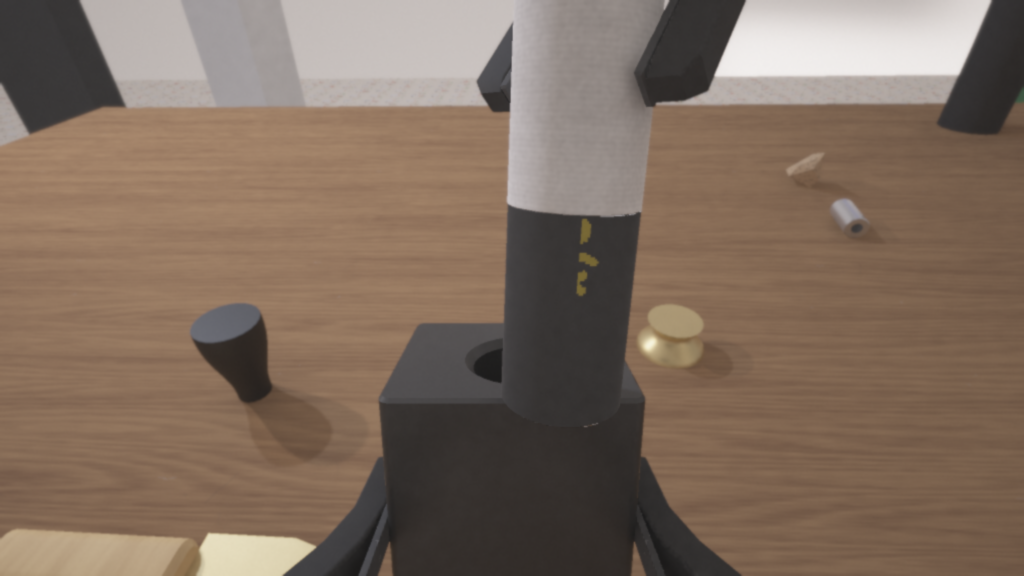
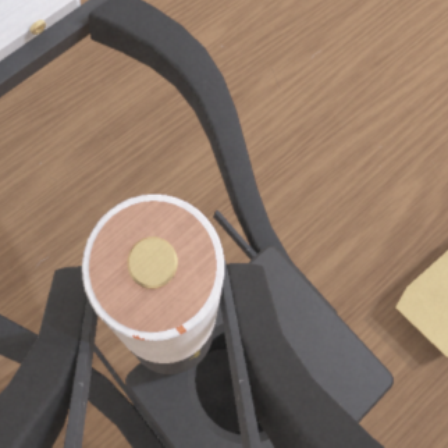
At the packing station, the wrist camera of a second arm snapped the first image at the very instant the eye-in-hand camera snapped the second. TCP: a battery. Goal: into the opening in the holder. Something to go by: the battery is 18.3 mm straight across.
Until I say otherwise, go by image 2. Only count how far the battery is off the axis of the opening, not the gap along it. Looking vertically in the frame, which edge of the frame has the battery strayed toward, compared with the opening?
The top edge
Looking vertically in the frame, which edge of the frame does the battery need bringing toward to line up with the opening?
The bottom edge
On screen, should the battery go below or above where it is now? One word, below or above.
below
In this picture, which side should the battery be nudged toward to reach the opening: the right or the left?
It should be nudged toward the right.
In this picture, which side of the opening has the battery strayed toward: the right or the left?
It has strayed toward the left.
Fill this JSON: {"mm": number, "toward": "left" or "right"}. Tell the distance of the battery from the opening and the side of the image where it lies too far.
{"mm": 15.0, "toward": "left"}
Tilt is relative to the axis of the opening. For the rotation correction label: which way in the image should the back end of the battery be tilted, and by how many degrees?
Right, 3°
